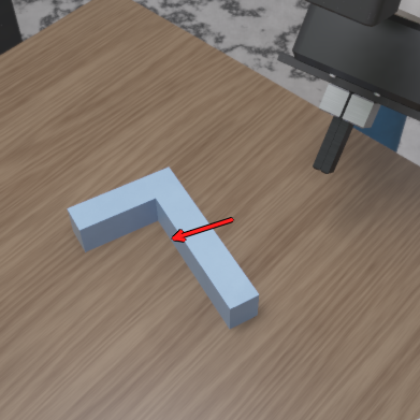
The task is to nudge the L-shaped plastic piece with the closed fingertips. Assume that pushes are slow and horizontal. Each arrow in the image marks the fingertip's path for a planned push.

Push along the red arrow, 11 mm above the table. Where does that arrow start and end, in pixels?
From [231, 219] to [174, 238]

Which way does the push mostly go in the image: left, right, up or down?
left

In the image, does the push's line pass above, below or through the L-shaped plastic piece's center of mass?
Through it

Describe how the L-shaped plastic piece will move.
It slides along with almost no turn.
